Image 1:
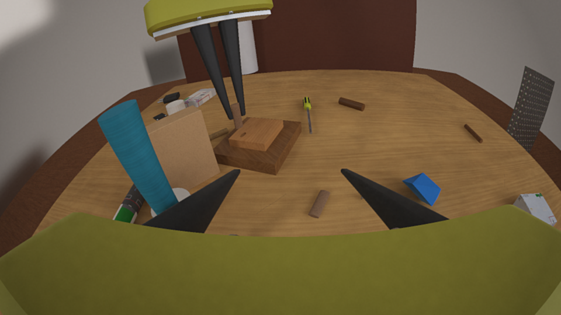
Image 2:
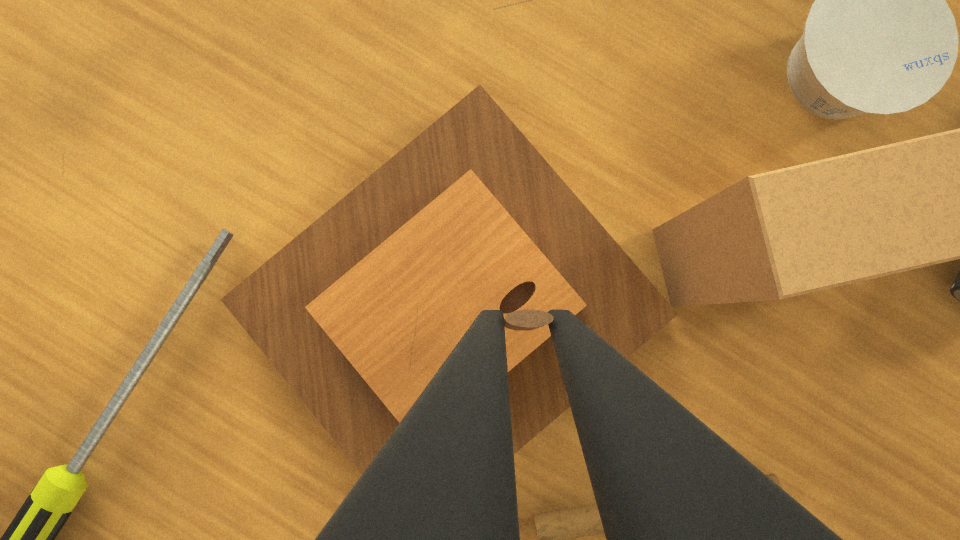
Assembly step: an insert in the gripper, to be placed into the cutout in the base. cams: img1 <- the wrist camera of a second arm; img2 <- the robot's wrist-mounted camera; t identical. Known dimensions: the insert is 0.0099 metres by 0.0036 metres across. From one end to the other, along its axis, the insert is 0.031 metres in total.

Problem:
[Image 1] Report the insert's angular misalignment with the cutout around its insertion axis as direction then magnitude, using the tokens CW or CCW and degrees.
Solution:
CW 40
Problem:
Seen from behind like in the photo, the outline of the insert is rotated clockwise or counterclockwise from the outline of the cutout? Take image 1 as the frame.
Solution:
clockwise
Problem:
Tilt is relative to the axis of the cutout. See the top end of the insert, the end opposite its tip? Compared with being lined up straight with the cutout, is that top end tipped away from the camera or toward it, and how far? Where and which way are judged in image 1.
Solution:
Toward the camera, 2 degrees.
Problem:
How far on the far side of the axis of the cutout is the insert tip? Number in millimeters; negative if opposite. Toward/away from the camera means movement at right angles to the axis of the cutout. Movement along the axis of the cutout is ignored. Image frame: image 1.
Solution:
6.2
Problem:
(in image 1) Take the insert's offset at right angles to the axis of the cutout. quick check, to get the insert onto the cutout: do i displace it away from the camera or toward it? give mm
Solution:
toward the camera, 6.2 mm
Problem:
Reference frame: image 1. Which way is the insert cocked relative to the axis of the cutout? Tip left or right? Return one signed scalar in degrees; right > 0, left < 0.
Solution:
-1
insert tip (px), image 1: [239, 127]
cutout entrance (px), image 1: [243, 134]
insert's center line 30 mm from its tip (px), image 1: [234, 104]
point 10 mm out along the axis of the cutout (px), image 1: [241, 127]
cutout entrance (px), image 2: [517, 297]
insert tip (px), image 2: [522, 323]
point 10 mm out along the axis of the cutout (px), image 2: [519, 296]
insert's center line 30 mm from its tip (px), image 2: [529, 318]
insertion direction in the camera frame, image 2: [0.02, 0.07, 1.00]
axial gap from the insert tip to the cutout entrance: 7.2 mm
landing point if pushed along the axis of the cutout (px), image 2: [521, 323]
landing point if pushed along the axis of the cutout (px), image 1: [240, 132]
